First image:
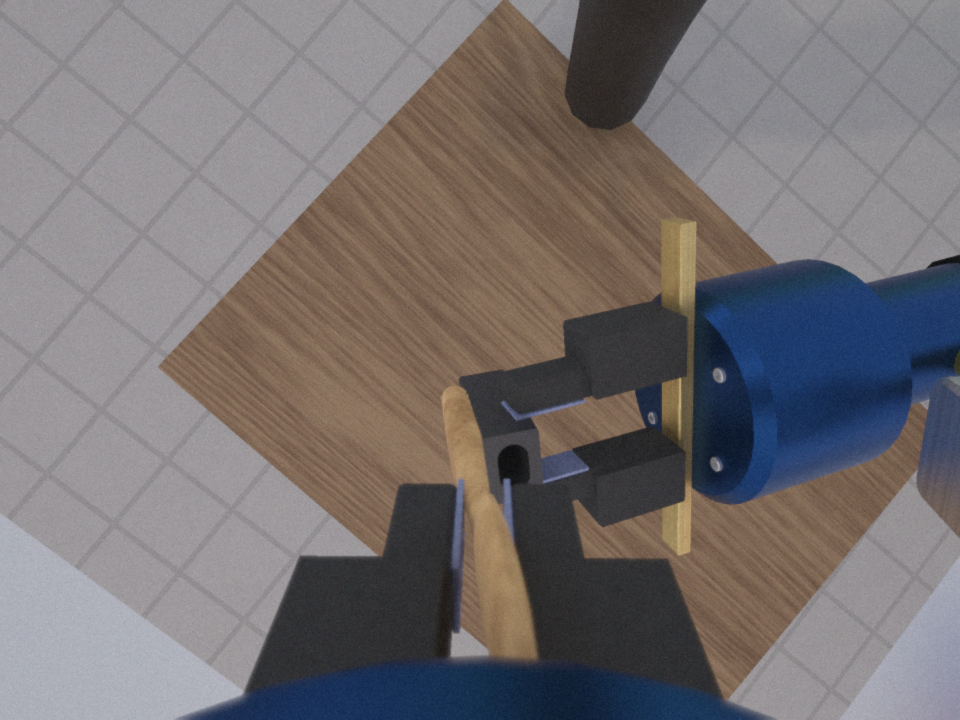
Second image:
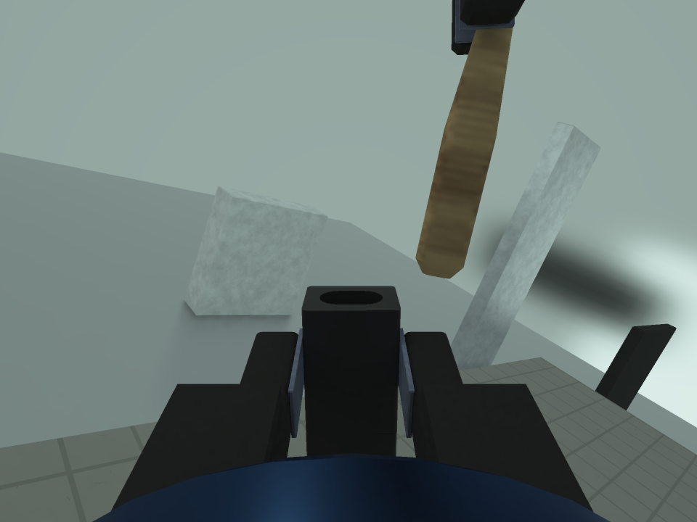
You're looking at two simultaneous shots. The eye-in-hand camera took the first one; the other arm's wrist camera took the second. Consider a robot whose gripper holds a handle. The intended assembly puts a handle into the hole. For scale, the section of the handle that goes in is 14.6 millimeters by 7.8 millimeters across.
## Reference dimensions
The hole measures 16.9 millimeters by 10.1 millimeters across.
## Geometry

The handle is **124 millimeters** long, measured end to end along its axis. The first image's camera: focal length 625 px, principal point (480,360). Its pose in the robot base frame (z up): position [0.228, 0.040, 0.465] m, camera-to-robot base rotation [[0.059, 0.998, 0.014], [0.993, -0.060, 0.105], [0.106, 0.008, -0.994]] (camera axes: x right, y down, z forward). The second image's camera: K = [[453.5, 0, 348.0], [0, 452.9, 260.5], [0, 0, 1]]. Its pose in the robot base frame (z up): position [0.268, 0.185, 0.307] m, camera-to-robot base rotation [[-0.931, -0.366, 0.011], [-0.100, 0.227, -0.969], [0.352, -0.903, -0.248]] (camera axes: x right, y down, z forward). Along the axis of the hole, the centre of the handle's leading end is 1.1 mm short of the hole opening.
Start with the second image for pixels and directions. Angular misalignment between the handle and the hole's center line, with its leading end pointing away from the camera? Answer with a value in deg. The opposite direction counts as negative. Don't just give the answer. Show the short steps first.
If it were straight, the handle would be seen about 72° from end-on
It's seen about 77° from end-on
Its back end leans 77 - 72 = 5° further from the camera, so its leading end points nearer to the camera
So: -5
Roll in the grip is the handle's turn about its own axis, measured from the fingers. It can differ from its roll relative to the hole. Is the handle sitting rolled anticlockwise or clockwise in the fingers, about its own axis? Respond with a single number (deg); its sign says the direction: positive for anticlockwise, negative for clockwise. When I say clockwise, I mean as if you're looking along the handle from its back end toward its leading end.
6
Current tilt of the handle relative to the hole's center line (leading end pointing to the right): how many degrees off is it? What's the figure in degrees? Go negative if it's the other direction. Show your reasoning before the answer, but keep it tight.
Leading end at (436,274)
50 mm back along its center line: (477,102)
If it were straight, that would be at (446,98)
The difference has a component of 33.1 px to the right
At about 3.75 px/mm, that's 33.1 / 3.75 = 8.8 mm
Its back end leans asin(8.8 / 50) = 10° that way, so its leading end points to the left
So: -10
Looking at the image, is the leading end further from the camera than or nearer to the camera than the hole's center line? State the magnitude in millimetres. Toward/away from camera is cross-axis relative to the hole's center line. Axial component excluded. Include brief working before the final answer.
The second image: leading end at (436,274), hole at (351,297)
The first image: leading end at (455,406), hole at (514,467)
Let g be the gap along the axis, d the offset away from the second image's camera, and s the offset to the right in the second image
s ≈ 23.8 mm
In the second image it looks 6.7 mm out along the axis: 0.93 g + 0.36 d - 0.04 s = 6.7
In the first image it looks -8.6 mm across the axis (right is positive): -0.93 d + 0.36 s = -8.6
Solving: g = 1.1 mm, d = 18.5 mm
So: further, 18.5 mm
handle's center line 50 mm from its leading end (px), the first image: (469,465)
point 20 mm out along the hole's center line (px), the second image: (351,224)
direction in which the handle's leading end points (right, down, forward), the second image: [-0.18, 0.96, 0.23]
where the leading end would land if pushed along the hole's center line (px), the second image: (436,278)
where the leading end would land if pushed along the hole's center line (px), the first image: (454,404)
